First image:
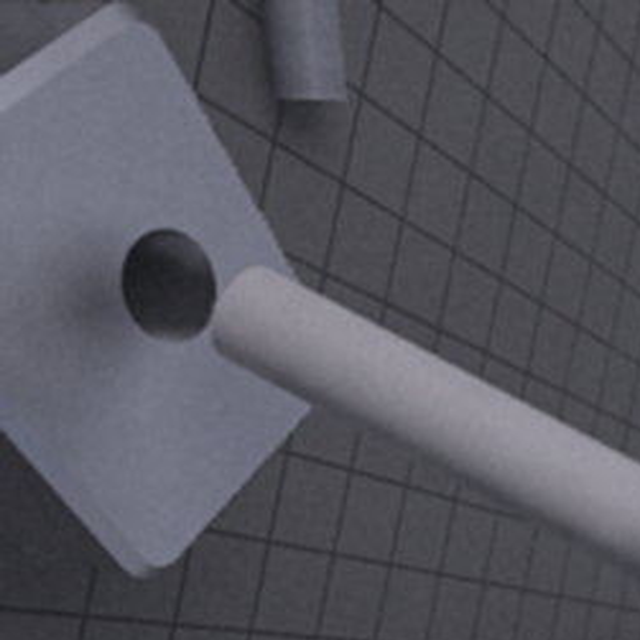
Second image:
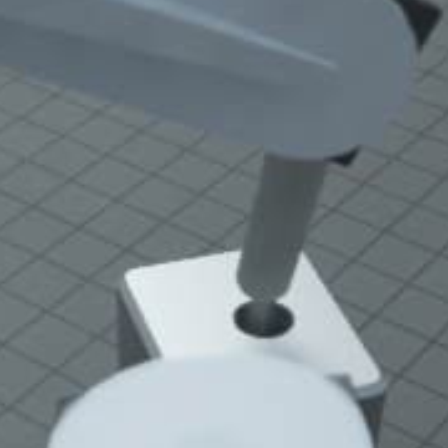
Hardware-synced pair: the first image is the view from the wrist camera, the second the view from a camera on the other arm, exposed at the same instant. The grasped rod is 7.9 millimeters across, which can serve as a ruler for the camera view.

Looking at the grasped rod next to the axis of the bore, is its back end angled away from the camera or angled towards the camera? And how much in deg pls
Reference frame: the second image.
23.1° towards

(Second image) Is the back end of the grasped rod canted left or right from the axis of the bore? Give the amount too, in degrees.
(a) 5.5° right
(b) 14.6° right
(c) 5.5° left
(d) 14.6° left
a

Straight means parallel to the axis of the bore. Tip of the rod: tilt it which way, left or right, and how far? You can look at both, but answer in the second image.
5.5° to the right

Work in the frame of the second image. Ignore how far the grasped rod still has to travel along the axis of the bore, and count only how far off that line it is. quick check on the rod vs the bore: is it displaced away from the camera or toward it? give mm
toward the camera, 1.0 mm

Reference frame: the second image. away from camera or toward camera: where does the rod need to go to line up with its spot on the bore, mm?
away from camera, 1.0 mm
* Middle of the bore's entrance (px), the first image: (171, 286)
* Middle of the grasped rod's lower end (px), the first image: (239, 309)
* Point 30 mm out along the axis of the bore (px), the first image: (476, 320)
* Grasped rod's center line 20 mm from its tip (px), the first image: (459, 426)
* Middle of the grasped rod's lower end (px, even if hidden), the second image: (263, 280)
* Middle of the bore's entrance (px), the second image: (263, 318)
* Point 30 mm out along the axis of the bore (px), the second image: (279, 135)
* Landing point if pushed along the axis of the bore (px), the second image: (259, 323)
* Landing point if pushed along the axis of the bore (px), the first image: (168, 301)
